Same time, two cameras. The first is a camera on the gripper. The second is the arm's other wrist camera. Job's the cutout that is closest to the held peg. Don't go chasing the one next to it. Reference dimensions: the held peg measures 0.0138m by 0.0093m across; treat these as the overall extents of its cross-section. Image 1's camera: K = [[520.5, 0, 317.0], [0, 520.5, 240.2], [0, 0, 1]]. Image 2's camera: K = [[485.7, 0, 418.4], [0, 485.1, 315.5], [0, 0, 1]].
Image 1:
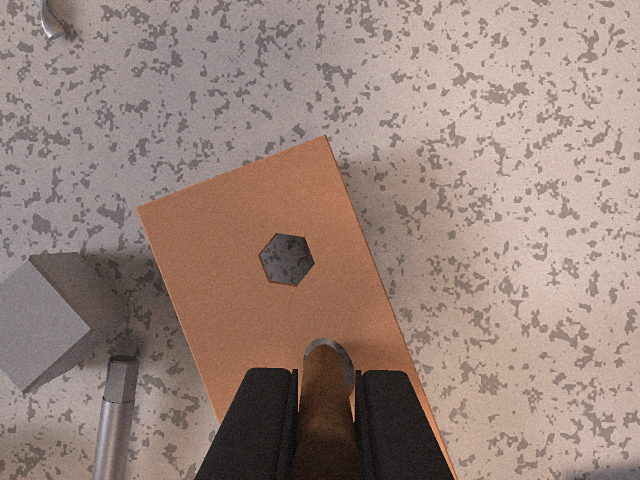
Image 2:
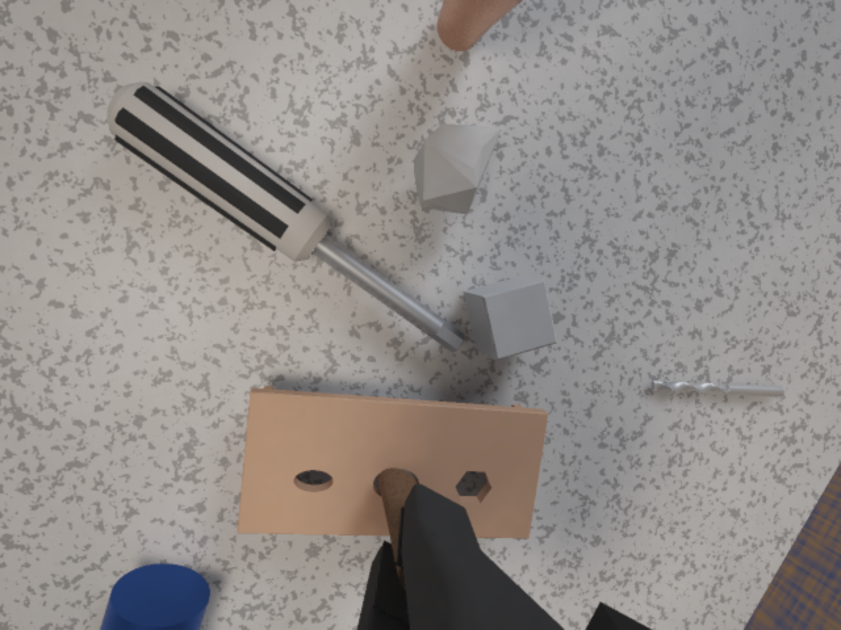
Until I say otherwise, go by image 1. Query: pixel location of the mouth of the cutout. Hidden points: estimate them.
(329, 370)
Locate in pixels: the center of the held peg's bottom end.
(323, 374)
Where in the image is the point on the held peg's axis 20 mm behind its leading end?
(324, 403)
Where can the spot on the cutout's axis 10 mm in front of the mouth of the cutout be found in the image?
(330, 383)
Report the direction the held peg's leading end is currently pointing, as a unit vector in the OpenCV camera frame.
[0.00, -0.01, 1.00]
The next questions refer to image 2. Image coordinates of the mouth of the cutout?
(396, 484)
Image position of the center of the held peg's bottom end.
(397, 482)
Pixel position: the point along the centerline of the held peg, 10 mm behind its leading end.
(401, 497)
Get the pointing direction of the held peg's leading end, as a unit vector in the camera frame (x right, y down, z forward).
[-0.18, -0.12, 0.98]
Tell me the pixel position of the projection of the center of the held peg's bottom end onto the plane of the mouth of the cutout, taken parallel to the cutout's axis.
(396, 480)
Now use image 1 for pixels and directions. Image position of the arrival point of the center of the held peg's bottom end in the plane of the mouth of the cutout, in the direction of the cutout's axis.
(323, 372)
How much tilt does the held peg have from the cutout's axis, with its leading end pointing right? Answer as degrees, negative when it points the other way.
0
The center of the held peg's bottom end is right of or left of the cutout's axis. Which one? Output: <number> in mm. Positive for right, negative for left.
-1.3
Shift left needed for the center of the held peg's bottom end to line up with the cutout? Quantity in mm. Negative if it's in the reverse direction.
-1.3
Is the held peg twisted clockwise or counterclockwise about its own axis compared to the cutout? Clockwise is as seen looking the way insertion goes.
Clockwise
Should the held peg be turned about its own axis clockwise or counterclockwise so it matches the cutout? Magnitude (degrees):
22° counterclockwise
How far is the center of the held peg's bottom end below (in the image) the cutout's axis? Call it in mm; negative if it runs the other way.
+0.5
